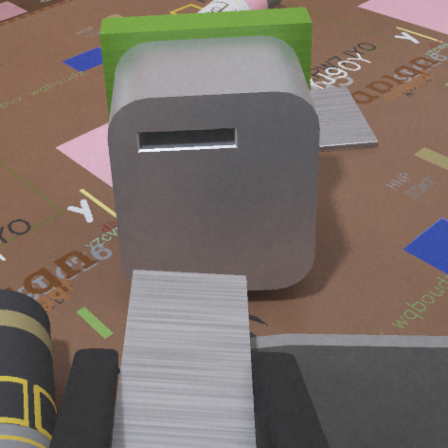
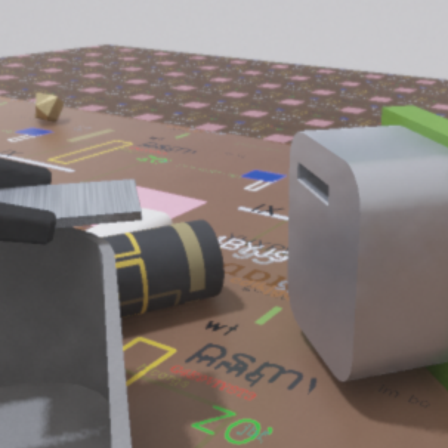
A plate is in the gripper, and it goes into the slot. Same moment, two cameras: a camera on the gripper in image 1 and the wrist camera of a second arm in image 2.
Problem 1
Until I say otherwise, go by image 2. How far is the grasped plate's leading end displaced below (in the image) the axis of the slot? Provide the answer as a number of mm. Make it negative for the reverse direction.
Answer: 0
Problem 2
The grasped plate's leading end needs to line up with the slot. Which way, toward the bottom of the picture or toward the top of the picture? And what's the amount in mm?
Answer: 0 mm
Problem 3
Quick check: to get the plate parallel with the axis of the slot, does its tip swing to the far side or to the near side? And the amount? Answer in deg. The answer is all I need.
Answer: far side, 3 deg
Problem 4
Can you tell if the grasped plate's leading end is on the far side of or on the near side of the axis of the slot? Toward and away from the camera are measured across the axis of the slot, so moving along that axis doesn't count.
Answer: far side
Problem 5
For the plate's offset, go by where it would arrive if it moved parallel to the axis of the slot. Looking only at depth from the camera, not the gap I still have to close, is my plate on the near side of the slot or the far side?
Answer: It's on the far side.
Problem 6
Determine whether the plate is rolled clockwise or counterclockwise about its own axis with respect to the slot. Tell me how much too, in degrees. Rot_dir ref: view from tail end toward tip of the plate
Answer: clockwise, 4 deg
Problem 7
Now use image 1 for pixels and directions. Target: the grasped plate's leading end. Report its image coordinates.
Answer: (189, 277)
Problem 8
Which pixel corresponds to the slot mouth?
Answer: (186, 139)
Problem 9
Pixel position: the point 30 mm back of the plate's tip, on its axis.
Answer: (184, 423)
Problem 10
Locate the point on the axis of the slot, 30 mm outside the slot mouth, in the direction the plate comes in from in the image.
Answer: (190, 223)
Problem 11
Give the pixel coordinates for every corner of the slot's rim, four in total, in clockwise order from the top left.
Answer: (138, 134), (235, 129), (235, 145), (139, 150)
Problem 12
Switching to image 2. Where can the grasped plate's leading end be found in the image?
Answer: (138, 198)
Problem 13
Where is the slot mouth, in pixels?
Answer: (312, 182)
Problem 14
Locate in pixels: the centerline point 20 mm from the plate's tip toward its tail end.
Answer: (50, 205)
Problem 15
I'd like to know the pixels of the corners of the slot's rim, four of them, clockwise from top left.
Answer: (298, 163), (328, 186), (327, 203), (297, 178)
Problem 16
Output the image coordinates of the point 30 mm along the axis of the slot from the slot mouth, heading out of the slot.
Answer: (198, 192)
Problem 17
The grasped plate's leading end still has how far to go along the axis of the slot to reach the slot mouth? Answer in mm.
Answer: 45 mm
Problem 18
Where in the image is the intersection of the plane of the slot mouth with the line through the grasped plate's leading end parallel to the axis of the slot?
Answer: (311, 183)
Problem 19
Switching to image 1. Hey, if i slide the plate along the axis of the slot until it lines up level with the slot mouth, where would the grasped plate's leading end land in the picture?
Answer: (184, 142)
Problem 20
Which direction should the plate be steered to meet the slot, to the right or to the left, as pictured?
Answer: It should be steered to the right.
